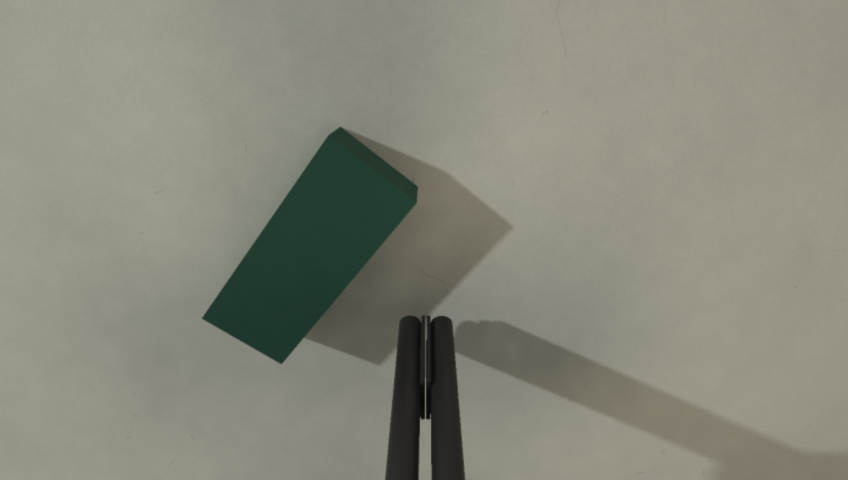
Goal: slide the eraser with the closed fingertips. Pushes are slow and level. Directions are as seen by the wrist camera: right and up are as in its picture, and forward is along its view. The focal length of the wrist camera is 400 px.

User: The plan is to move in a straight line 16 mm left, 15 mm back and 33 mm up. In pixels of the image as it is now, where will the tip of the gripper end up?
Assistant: (349, 193)

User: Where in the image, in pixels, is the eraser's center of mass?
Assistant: (309, 252)

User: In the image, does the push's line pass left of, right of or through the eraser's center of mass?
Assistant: Right of it

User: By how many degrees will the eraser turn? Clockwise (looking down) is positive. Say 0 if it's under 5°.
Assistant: -32

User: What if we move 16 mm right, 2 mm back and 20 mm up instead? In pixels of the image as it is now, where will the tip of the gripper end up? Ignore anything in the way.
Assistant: (492, 254)
